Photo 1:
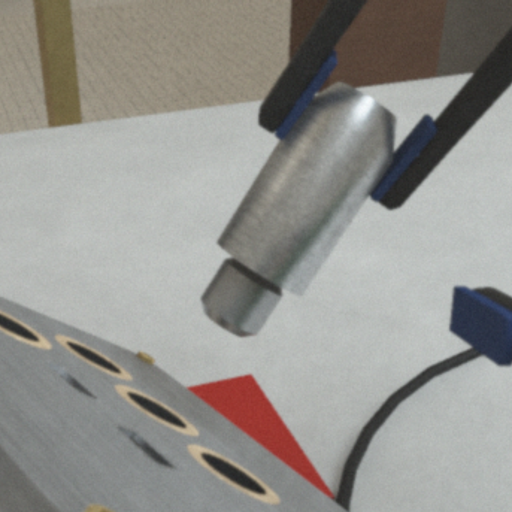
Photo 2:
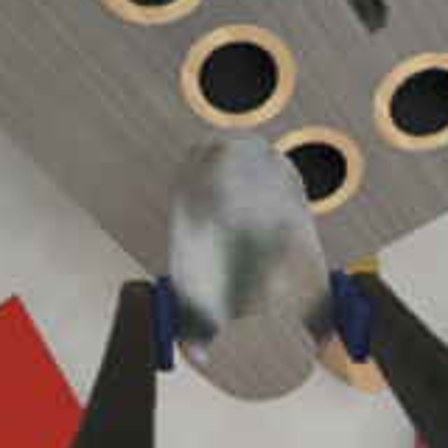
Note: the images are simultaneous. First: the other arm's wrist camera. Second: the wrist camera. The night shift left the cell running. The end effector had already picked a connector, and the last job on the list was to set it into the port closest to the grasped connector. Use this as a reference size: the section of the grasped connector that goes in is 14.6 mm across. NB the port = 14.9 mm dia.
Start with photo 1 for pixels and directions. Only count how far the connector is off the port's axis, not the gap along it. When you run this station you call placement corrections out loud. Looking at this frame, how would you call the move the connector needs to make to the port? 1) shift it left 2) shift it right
1
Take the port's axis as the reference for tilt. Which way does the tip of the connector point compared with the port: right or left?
Left
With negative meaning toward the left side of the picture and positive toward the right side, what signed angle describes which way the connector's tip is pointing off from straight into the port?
-2°
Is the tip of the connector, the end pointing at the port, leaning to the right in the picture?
No
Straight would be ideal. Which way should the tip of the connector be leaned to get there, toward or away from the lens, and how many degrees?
Toward the lens, 7°
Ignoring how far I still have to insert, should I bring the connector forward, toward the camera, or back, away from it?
I should bring it forward.
